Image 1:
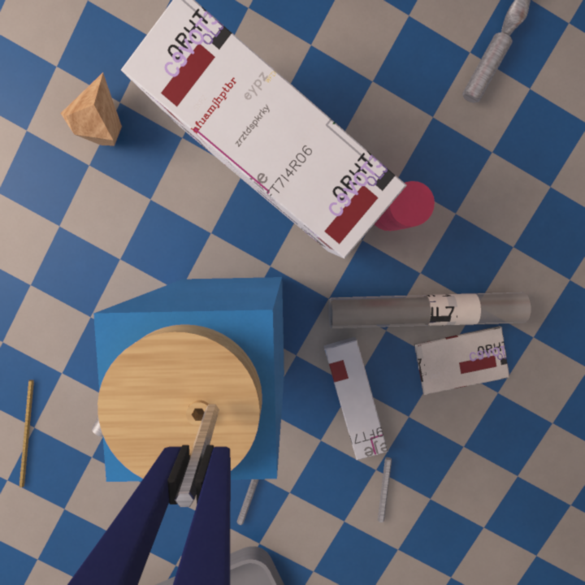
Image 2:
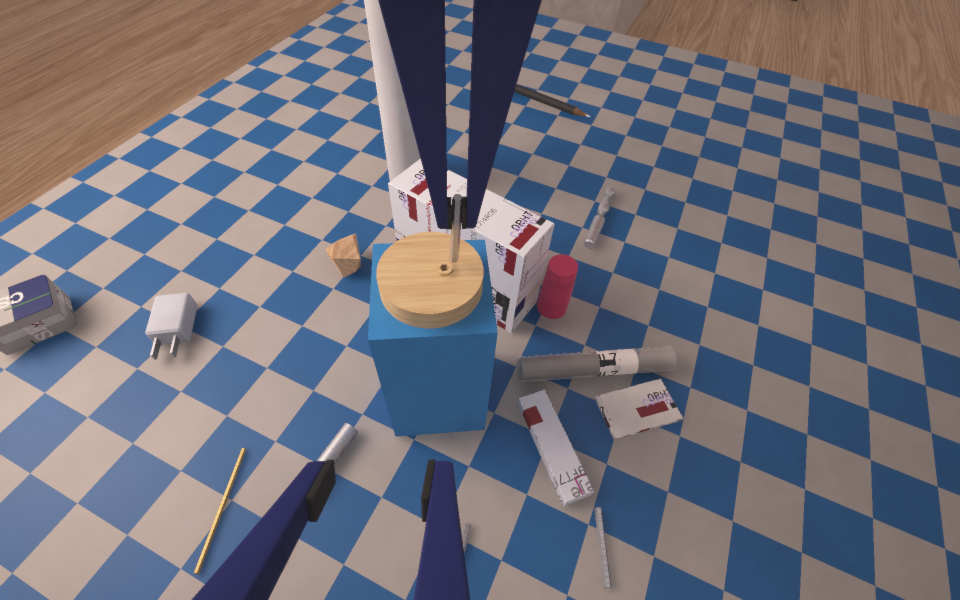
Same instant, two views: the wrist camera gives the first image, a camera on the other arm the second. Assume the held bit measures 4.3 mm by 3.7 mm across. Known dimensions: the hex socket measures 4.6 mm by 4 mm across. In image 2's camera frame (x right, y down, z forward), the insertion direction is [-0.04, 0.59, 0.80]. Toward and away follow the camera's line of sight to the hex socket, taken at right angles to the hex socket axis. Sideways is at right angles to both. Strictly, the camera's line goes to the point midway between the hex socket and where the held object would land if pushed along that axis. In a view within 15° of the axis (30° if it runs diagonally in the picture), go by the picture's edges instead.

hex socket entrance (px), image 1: (198, 414)
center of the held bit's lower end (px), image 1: (212, 409)
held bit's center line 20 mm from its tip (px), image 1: (201, 444)
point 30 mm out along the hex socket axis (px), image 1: (173, 462)
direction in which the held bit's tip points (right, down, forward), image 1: [-0.03, -0.21, 0.98]
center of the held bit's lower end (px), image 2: (454, 259)
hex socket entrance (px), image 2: (444, 267)
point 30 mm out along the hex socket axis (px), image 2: (443, 221)
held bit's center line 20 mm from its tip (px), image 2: (455, 232)
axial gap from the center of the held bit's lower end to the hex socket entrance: 2.4 mm
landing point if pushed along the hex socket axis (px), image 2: (454, 263)
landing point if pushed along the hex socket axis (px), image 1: (213, 406)

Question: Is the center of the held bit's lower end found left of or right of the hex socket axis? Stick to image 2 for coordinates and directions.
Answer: right

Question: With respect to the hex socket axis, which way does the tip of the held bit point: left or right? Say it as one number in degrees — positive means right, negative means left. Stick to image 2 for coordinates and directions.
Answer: -2

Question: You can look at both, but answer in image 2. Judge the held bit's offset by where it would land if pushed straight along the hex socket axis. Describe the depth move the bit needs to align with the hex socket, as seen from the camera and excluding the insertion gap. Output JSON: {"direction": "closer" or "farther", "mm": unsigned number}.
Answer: {"direction": "closer", "mm": 2.7}

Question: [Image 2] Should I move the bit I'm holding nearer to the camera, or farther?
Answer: I should move it nearer.

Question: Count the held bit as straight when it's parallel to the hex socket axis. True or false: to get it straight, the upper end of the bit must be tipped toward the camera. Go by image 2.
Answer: False

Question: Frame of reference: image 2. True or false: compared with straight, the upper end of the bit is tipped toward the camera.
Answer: True

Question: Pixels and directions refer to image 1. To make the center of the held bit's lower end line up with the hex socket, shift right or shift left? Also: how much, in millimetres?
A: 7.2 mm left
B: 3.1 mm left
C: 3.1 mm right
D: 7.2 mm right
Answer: B

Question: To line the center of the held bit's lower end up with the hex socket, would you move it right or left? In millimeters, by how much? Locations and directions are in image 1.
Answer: 3.1 mm left
